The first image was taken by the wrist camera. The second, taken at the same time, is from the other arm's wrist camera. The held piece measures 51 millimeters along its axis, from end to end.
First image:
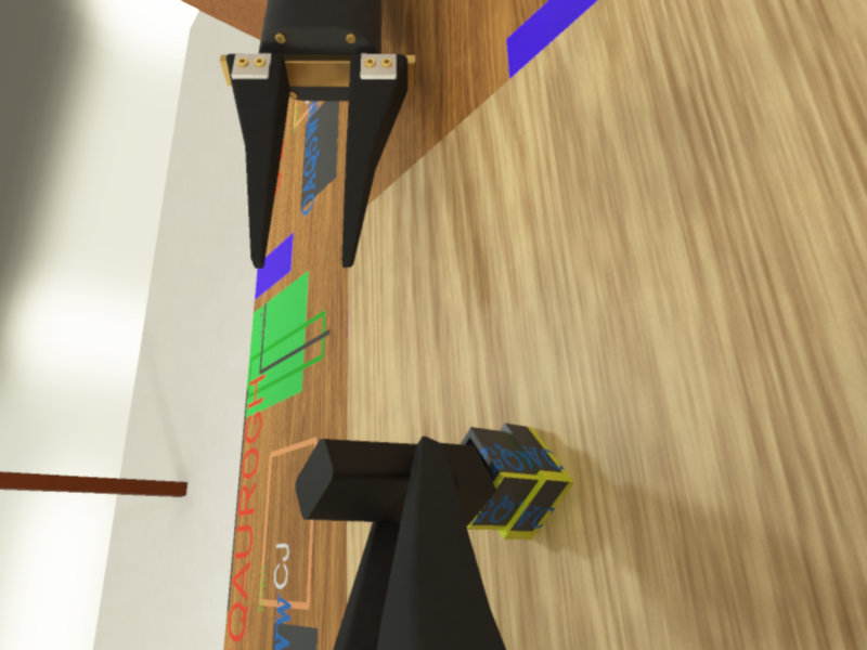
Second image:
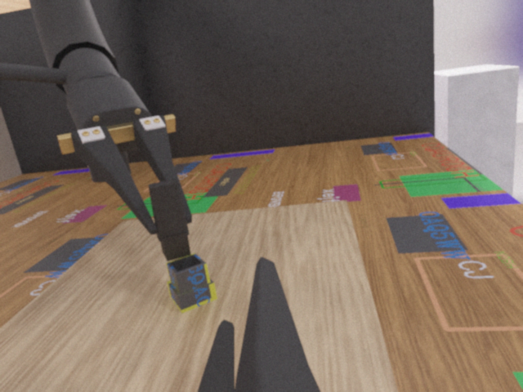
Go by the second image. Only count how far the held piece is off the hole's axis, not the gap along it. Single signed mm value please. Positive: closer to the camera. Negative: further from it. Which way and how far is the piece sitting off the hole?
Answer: -6

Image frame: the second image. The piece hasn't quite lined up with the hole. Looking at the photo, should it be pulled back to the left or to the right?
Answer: It should be pulled back to the right.

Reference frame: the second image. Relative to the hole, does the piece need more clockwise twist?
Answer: No.

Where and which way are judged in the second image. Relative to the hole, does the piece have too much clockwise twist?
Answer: Yes.

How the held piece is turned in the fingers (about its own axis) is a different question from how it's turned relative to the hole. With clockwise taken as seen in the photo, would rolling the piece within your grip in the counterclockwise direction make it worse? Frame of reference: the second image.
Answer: No

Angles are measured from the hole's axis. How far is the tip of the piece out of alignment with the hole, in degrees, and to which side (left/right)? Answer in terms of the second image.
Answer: 2 degrees, left
